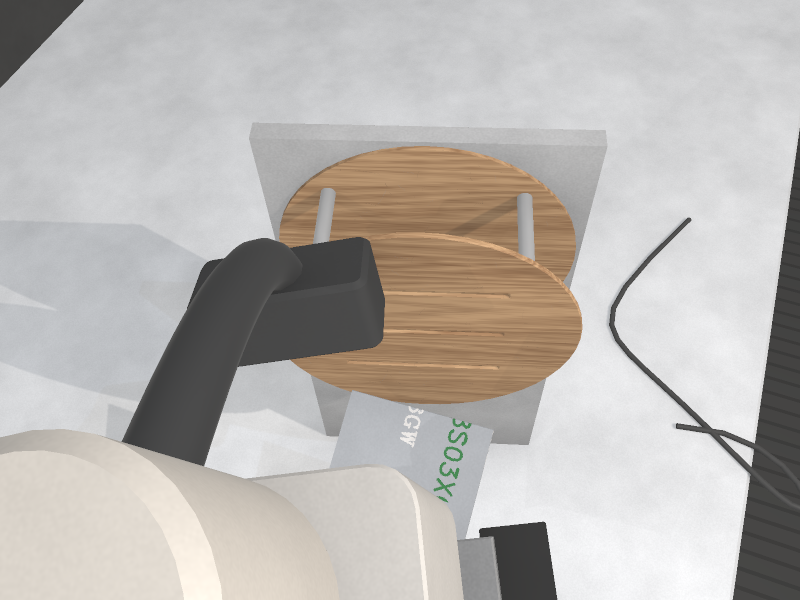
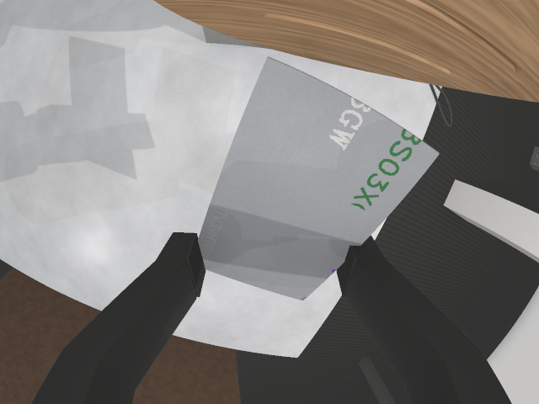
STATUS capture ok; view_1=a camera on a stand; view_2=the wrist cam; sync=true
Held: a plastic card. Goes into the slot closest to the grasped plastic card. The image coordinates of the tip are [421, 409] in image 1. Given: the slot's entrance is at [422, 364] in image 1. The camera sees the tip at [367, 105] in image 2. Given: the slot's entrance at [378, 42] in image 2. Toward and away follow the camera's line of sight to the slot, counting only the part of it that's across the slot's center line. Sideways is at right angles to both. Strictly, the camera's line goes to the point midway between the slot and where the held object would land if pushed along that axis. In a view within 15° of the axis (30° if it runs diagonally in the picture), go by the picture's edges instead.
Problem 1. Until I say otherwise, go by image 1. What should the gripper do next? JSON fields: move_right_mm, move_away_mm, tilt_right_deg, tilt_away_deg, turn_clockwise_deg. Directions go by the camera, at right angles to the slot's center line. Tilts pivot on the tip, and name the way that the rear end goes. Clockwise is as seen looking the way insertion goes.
{"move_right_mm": -0.3, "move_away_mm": -3.1, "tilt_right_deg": 13, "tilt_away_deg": -25, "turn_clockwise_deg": 10}
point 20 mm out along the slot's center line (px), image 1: [420, 414]
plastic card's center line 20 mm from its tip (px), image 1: [405, 464]
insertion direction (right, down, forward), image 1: [0.06, -0.83, 0.55]
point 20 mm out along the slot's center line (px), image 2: [371, 119]
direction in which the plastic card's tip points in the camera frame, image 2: [0.39, -0.70, -0.60]
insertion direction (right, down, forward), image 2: [0.11, -0.95, -0.30]
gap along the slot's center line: 16.4 mm
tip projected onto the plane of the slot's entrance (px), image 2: [372, 44]
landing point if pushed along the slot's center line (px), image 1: [423, 368]
